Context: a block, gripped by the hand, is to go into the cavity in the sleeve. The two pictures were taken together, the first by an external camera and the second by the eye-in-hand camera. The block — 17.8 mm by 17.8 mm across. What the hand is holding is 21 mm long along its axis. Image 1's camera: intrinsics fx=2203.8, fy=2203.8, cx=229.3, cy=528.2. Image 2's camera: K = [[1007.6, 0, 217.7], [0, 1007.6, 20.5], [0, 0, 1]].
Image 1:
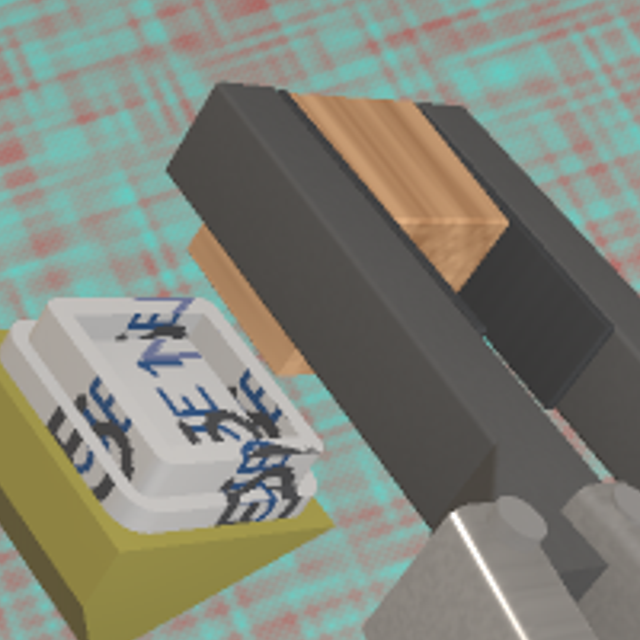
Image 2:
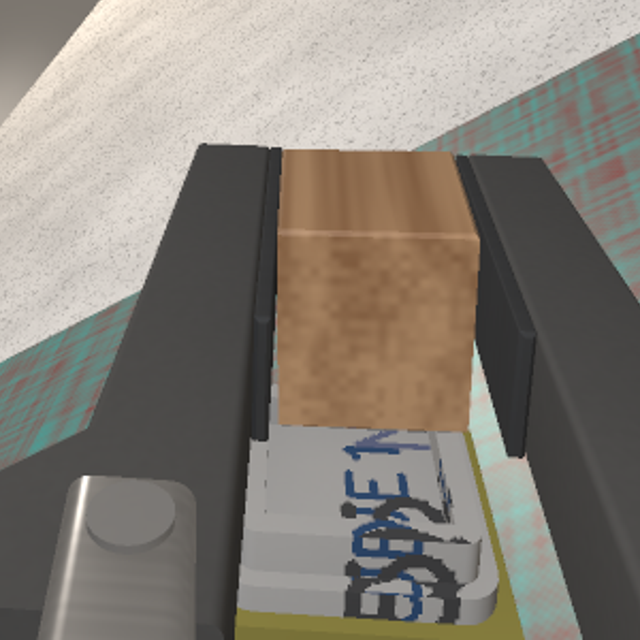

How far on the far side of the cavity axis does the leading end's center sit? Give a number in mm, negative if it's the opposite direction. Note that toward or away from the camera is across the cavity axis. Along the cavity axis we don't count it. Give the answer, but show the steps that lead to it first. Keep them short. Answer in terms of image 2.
Image 2: leading end at (367, 372), cavity at (353, 455)
Image 1: leading end at (292, 312), cavity at (187, 376)
Let g be the gap along the axis, d the offset away from image 2's camera, and s the offset to the right in image 2
s ≈ 1.0 mm
In image 2 it looks 8.0 mm out along the axis: 0.79 g + 0.62 d = 8.0
In image 1 it looks 5.4 mm across the axis (right is positive): -0.75 d + 0.66 s = 5.4
Solving: g = 15.1 mm, d = -6.3 mm
Final answer: -6.3
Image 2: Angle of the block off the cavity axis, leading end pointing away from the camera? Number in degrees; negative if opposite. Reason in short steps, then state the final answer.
If it were straight, the block would be seen about 56° from end-on
It's seen about 54° from end-on
Its back end leans 56 - 54 = 2° closer to the camera, so its leading end points farther from the camera
Final answer: 2
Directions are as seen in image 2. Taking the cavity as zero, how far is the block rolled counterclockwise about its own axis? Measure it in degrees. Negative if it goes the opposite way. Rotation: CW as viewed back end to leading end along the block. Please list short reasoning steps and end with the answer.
Across its leading end, its midline runs from (280, 369) to (455, 375)
Matched to the cavity, that would run from (280, 370) to (454, 374)
So it's rolled about 1° clockwise
Final answer: -1
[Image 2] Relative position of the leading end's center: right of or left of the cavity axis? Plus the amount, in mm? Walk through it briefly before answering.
Leading end at (367, 372), cavity at (353, 455)
Gap along the axis ≈ 15.1 mm
Pushed straight in, it lands at (360, 495)
Its miss has a component of 8.9 px right
Scale that way ≈ 9.25 px/mm
Offset = 8.9 / 9.25 = 1.0 mm
Final answer: Right, 1.0 mm
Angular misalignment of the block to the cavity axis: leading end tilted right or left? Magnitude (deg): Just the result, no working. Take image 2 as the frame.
Right, 1 degree
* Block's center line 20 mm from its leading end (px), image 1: (395, 164)
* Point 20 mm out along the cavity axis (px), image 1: (279, 233)
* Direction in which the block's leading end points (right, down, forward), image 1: [-0.48, 0.65, 0.59]
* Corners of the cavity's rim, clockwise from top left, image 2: (269, 397), (429, 405), (455, 524), (264, 513)
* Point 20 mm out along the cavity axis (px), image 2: (362, 296)
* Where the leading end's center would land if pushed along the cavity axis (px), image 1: (221, 418)
